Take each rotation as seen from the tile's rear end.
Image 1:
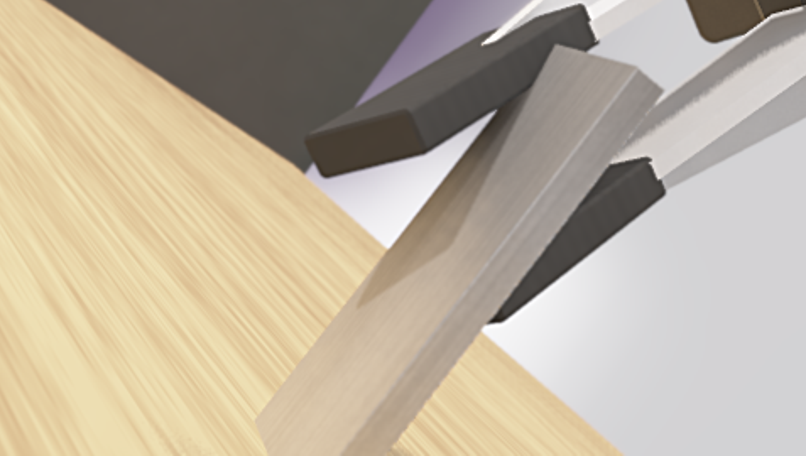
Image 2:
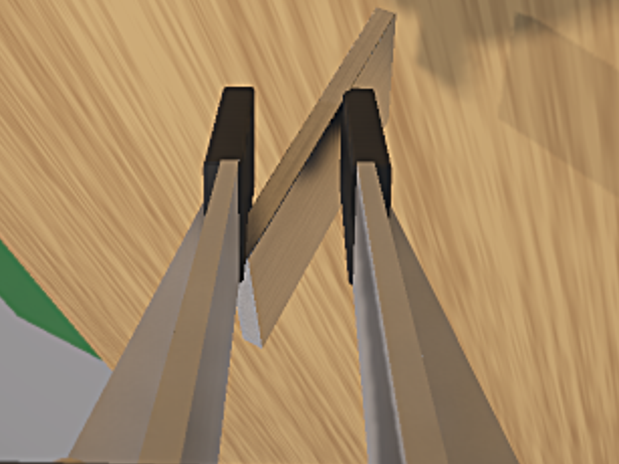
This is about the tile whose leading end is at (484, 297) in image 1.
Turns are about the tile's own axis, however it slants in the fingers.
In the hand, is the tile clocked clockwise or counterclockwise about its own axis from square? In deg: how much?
27° clockwise

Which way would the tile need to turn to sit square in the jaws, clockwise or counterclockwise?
counterclockwise
